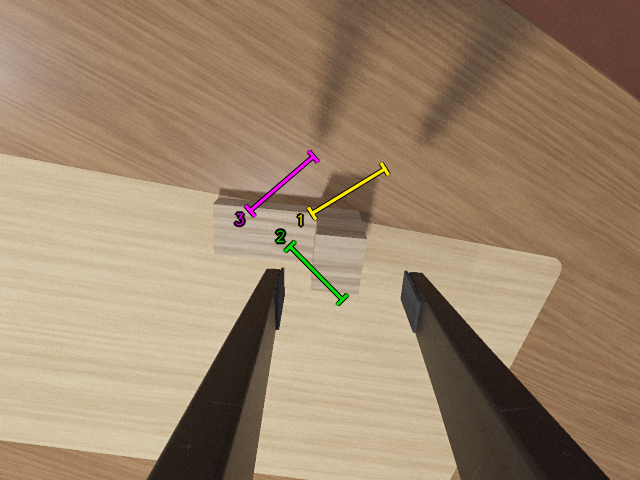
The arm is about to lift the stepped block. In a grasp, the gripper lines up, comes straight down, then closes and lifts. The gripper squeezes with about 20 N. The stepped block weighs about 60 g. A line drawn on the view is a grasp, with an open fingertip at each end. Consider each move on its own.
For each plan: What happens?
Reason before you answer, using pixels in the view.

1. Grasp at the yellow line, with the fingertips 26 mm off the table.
Open fingertips: (312, 213) and (384, 168)
Way in: a finger hits the stepped block at (317, 238).
Answer: A finger hits the stepped block on the way in.

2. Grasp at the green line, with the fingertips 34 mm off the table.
Open fingertips: (289, 246) and (342, 299)
Way in: clear.
The fingers overlap it by 17 mm from their tips.
They meet a corner or a slope.
That's too steep for friction to hold.
Answer: It slips out as the fingers close.
